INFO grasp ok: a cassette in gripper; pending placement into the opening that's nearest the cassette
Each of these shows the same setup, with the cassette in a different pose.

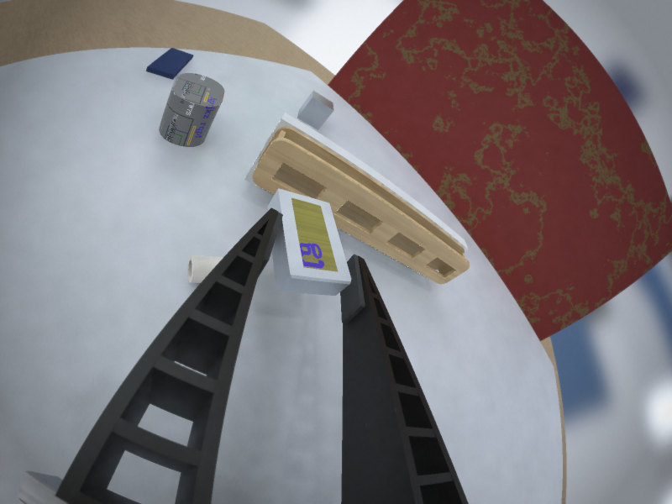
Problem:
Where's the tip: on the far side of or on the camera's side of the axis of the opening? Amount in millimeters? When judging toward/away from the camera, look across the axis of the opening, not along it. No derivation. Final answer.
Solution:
Camera's side, 5 mm
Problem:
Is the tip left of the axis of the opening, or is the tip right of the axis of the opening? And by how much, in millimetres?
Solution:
Right, 2 mm
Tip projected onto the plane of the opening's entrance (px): (303, 177)

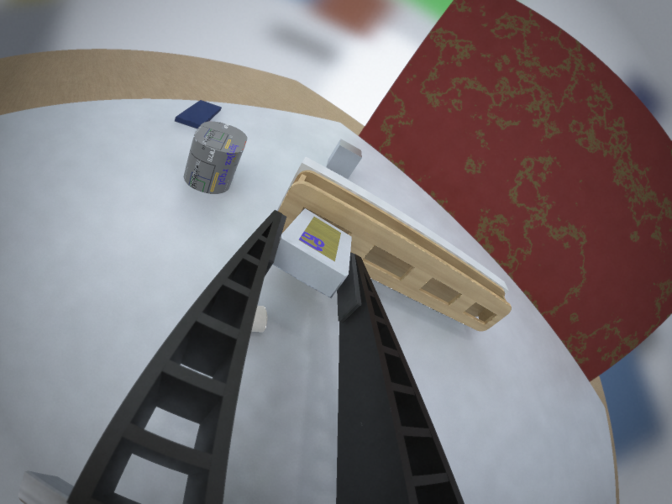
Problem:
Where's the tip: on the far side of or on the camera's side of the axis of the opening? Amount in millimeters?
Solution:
Camera's side, 2 mm
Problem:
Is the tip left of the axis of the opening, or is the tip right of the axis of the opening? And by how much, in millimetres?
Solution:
0 mm
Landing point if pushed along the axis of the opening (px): (323, 226)

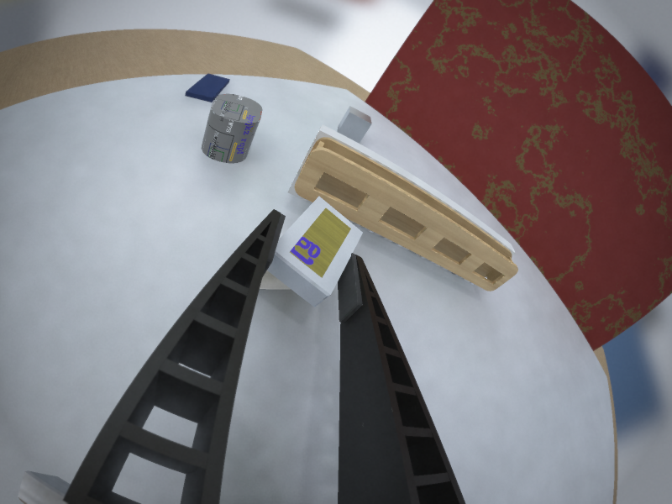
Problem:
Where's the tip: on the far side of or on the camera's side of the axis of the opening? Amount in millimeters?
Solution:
Far side, 2 mm
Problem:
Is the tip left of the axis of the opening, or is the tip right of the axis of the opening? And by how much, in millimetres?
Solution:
Left, 1 mm
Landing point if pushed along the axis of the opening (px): (339, 194)
